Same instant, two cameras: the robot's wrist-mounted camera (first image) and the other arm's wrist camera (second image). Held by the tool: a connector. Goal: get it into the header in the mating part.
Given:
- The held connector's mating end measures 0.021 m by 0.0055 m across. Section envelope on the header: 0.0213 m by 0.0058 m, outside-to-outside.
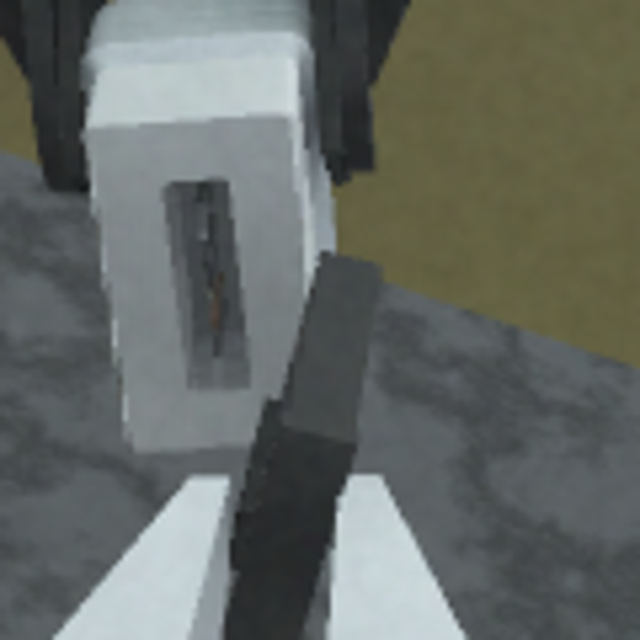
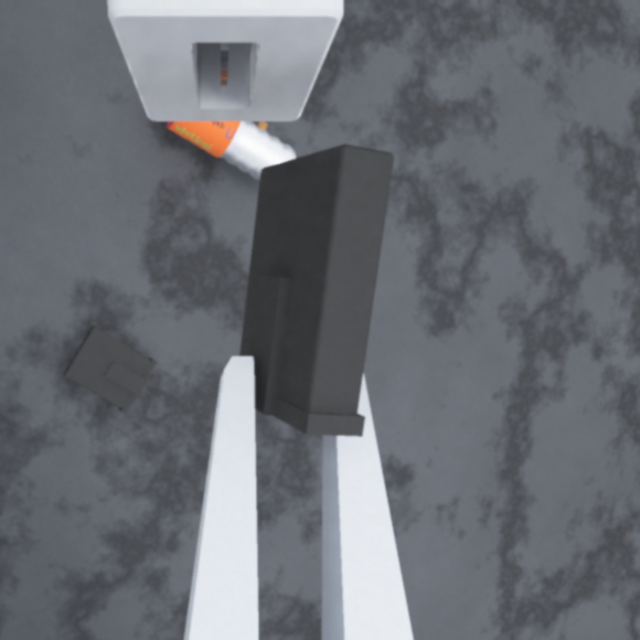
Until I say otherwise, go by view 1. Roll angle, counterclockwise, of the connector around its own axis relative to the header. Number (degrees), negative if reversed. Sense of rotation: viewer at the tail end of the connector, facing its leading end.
-18
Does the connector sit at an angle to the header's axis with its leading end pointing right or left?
right
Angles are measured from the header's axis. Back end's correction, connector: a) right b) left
a
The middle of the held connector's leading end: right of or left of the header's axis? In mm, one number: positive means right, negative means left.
+10
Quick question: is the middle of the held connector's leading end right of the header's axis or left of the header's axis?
right
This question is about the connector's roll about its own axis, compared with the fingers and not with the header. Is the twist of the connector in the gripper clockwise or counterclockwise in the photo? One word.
clockwise
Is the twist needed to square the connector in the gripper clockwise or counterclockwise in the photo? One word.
counterclockwise
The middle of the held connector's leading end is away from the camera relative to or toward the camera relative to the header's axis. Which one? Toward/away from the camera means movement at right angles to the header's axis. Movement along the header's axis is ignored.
away
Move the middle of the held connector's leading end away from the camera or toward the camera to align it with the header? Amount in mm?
toward, 2 mm
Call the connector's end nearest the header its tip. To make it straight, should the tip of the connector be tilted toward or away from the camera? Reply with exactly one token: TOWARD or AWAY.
AWAY
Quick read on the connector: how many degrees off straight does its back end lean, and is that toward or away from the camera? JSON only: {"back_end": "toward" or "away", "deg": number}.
{"back_end": "away", "deg": 3}
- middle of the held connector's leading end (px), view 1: (324, 356)
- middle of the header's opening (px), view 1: (208, 288)
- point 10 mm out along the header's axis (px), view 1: (202, 347)
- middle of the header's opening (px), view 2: (224, 80)
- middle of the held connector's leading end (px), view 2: (320, 160)
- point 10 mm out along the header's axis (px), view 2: (224, 185)
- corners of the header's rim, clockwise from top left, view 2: (190, 42), (259, 42), (249, 108), (198, 108)
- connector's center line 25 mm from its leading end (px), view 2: (290, 397)
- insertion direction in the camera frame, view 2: [0.00, -0.99, -0.12]
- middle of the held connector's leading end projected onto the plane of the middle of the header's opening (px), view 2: (321, 90)
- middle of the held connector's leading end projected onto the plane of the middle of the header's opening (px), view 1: (324, 315)
